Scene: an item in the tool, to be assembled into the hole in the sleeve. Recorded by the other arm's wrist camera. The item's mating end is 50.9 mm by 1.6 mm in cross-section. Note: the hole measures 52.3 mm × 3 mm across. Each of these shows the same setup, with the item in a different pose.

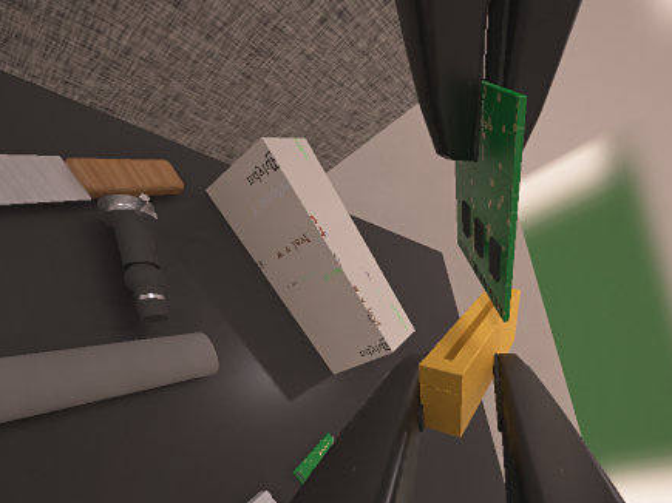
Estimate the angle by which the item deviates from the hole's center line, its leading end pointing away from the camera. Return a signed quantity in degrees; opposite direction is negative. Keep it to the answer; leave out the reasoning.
8
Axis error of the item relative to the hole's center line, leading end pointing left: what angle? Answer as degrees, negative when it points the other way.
-2
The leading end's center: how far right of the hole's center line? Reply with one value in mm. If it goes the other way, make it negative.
-0.6
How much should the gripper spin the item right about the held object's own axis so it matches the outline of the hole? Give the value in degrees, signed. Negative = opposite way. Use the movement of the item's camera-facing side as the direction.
-37
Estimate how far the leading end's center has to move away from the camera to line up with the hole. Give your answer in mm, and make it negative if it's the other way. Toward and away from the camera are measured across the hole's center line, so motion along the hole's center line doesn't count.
-3.4
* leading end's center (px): (479, 277)
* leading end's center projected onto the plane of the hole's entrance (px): (477, 314)
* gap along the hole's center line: 13.5 mm

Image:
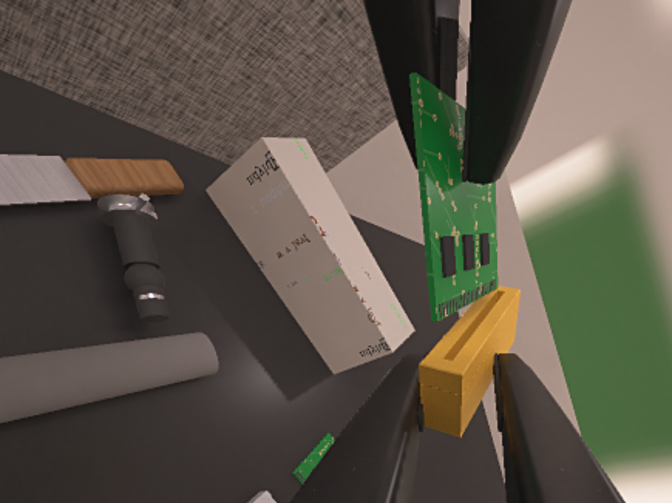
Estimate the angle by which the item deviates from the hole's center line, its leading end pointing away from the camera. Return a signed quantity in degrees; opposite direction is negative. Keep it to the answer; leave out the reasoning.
-15
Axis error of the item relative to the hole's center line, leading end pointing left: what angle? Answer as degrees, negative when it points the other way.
-5
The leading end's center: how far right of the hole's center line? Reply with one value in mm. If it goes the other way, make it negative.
-2.7
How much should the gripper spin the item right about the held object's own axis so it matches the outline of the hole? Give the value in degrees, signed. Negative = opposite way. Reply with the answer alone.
0
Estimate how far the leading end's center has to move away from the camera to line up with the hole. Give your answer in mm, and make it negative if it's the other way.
7.2
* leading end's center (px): (471, 302)
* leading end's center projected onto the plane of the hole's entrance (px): (470, 329)
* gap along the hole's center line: 9.6 mm

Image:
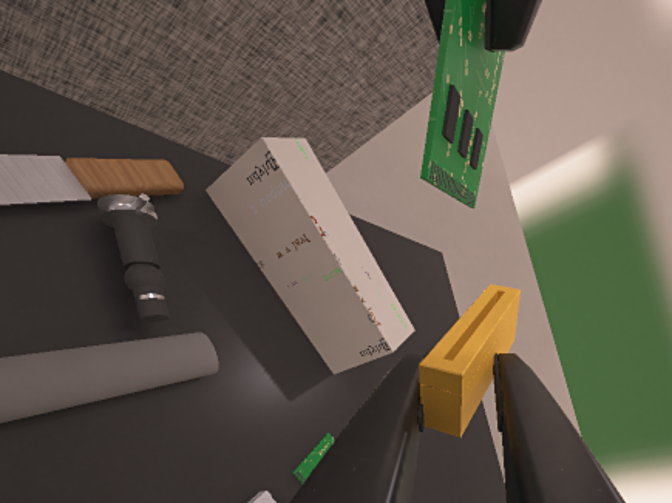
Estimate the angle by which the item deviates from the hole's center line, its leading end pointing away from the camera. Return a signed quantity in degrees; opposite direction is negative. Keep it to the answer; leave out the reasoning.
-16
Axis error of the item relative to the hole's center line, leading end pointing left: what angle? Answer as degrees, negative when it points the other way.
10
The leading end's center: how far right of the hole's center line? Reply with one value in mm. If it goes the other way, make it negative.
-8.9
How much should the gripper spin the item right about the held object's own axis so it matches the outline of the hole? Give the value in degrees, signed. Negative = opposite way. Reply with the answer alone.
-6
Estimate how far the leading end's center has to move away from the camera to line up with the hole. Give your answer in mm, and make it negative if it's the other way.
-2.9
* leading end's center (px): (453, 197)
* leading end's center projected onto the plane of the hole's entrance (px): (452, 314)
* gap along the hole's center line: 37.0 mm

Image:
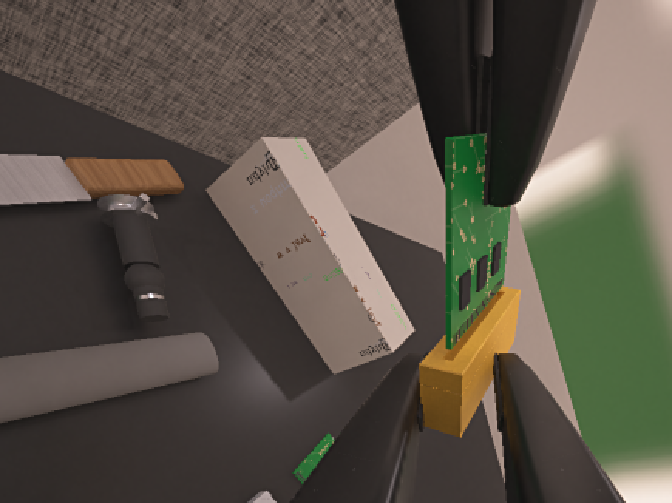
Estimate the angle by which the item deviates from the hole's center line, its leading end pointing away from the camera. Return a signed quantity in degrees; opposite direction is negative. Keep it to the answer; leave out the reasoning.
0
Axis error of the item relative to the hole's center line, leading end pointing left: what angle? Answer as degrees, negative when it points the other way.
0
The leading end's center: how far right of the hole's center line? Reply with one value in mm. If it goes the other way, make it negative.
0.0
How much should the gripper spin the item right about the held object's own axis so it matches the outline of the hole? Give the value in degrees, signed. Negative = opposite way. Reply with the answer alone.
0
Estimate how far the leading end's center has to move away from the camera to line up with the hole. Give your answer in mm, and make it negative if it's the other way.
0.0
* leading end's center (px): (479, 311)
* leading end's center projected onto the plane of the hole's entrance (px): (478, 319)
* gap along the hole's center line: 2.9 mm

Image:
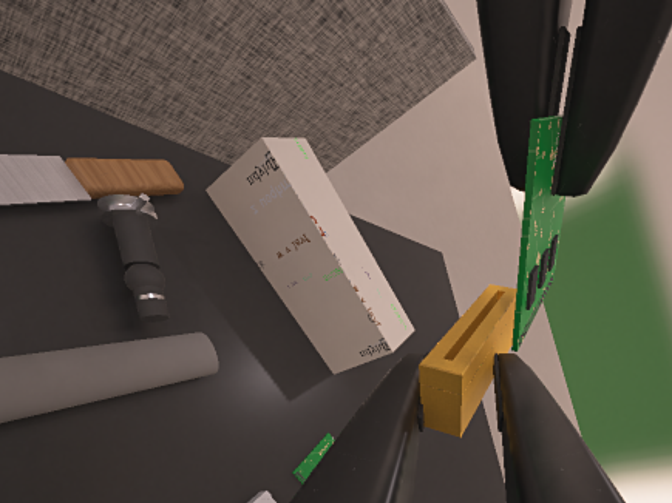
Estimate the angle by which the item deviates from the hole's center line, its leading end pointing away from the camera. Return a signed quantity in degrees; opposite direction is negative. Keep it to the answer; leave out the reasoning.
1
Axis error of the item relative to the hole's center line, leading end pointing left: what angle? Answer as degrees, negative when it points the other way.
-2
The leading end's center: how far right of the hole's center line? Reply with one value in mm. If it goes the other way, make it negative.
17.9
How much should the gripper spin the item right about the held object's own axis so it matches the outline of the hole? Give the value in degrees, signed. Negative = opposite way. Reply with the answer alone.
0
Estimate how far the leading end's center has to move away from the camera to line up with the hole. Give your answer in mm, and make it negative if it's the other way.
3.5
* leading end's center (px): (535, 309)
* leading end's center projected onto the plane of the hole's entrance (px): (532, 329)
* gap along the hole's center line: 7.1 mm

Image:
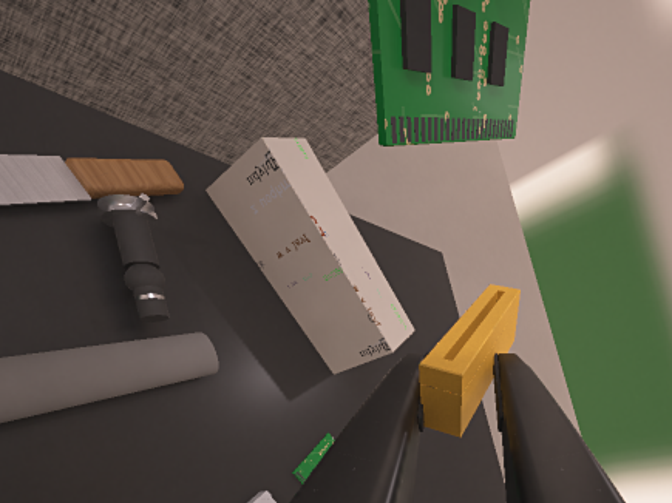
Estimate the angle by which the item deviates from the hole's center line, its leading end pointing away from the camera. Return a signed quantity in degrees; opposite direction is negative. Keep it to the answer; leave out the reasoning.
0
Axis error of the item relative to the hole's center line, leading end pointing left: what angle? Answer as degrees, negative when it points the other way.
1
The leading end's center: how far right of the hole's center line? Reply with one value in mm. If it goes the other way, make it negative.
-5.9
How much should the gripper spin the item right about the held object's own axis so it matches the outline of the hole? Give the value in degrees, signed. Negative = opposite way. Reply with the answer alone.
9
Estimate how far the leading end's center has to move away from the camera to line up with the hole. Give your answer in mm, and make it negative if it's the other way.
19.1
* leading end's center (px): (463, 141)
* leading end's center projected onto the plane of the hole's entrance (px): (458, 349)
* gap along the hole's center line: 51.9 mm

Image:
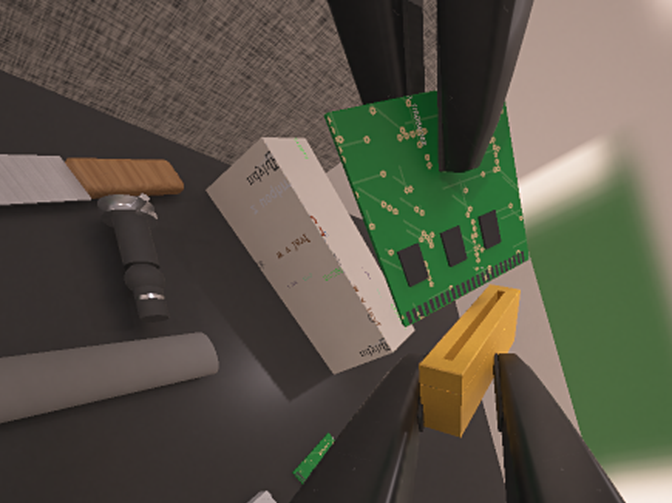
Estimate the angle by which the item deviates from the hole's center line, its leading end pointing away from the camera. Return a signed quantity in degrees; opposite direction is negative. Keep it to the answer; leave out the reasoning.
-2
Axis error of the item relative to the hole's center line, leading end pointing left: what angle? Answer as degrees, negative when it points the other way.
-16
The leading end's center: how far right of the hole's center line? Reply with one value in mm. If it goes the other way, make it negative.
-2.6
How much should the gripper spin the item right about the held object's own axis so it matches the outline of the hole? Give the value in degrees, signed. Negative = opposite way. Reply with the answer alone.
28
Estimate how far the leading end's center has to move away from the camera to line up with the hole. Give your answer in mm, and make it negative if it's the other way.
4.1
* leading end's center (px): (472, 290)
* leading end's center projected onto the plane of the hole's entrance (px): (470, 325)
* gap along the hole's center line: 12.3 mm

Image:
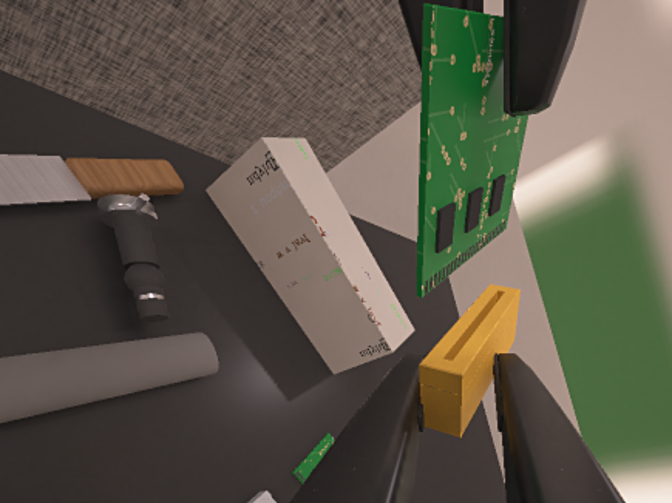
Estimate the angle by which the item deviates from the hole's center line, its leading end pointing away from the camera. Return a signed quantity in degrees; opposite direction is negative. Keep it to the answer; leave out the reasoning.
9
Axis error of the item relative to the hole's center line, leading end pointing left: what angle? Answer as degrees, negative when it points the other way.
5
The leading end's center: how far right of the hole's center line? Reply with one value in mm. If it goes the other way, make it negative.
-4.1
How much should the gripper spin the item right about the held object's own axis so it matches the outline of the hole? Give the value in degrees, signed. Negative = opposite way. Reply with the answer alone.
6
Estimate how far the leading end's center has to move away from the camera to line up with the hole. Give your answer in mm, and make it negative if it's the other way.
6.2
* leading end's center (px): (468, 257)
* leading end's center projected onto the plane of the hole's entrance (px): (465, 328)
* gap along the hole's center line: 23.0 mm
